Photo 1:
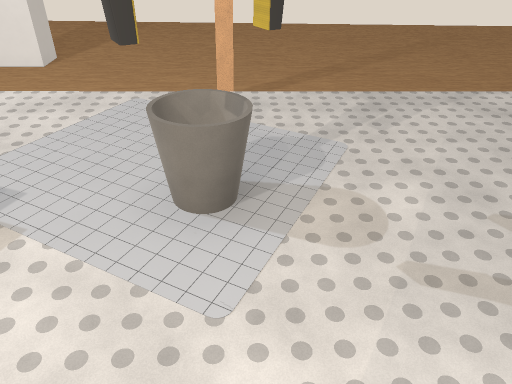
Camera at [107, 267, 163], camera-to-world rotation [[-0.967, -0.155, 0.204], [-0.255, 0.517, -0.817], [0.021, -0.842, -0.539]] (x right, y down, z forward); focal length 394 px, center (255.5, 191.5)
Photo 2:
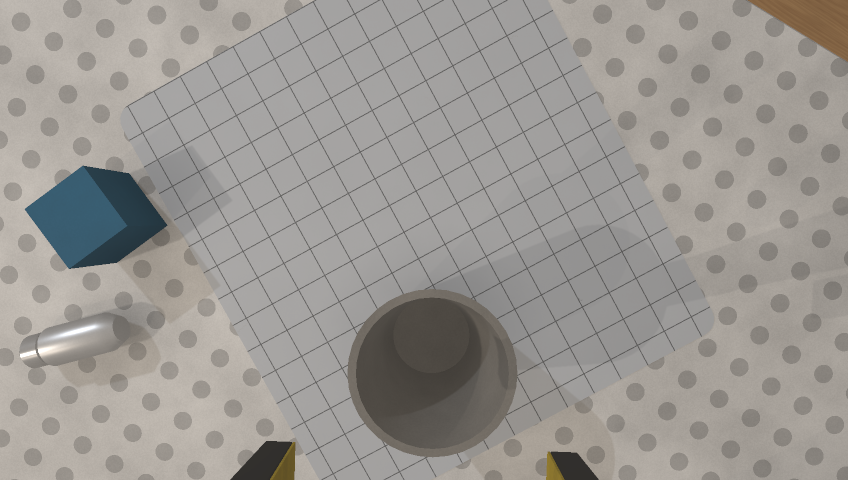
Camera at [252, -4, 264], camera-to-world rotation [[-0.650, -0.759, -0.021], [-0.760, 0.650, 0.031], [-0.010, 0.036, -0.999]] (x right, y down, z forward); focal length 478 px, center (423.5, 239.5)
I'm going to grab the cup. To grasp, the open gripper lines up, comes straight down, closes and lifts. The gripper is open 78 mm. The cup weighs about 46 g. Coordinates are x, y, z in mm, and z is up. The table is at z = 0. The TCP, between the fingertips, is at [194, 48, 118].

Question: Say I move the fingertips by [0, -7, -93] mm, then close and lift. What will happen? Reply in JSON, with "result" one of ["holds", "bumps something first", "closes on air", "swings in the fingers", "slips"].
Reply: {"result": "holds"}
